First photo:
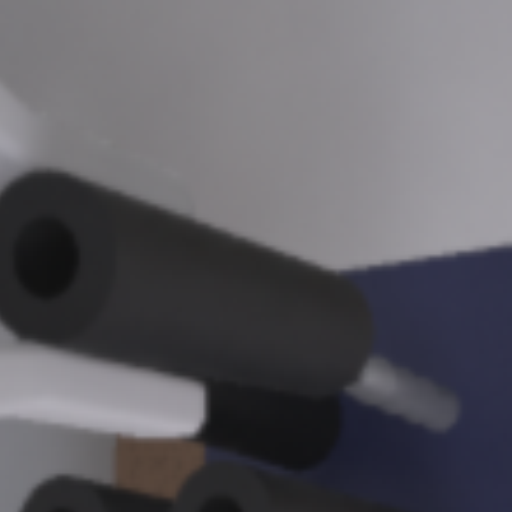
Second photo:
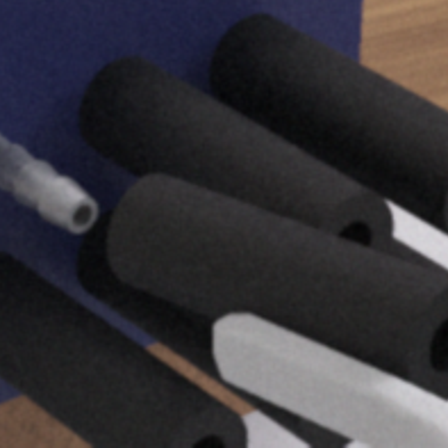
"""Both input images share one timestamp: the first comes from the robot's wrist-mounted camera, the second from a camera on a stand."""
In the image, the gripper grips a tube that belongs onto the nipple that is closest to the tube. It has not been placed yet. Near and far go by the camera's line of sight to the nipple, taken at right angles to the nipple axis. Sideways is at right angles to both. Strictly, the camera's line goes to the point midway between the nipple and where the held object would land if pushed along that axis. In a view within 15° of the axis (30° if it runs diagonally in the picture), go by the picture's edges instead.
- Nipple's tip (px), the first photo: (351, 371)
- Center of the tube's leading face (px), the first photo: (319, 334)
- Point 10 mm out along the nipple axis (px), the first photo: (283, 342)
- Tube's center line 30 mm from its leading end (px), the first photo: (83, 268)
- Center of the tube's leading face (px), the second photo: (145, 228)
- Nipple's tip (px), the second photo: (82, 215)
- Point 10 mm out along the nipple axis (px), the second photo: (151, 261)
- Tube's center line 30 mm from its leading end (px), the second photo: (413, 331)
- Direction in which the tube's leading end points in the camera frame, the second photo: [-0.64, -0.20, 0.74]
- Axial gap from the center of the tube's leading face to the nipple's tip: 9.6 mm
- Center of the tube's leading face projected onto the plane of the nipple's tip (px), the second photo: (79, 185)
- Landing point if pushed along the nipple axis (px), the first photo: (382, 362)
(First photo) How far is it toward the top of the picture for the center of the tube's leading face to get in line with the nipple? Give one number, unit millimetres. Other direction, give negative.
-1.8
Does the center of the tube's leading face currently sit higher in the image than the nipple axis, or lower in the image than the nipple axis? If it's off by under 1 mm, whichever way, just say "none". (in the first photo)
Higher
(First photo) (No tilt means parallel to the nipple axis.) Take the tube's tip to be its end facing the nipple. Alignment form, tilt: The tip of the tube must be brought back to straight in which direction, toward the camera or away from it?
The tip must be brought back 8° toward the camera.
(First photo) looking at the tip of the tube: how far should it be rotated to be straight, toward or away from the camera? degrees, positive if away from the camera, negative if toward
-8°
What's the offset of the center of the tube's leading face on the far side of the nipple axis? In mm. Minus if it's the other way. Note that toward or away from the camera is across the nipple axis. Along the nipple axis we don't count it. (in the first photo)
-2.8
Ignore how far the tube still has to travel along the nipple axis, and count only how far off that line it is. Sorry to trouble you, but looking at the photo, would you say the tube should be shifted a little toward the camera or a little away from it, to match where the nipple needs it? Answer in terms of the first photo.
away
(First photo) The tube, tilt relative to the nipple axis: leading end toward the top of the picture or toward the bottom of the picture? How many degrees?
Up, 5 deg
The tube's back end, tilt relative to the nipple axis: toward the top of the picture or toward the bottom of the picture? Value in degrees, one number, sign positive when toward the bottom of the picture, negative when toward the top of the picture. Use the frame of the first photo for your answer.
5
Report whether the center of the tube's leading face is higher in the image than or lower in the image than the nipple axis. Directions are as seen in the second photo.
Higher
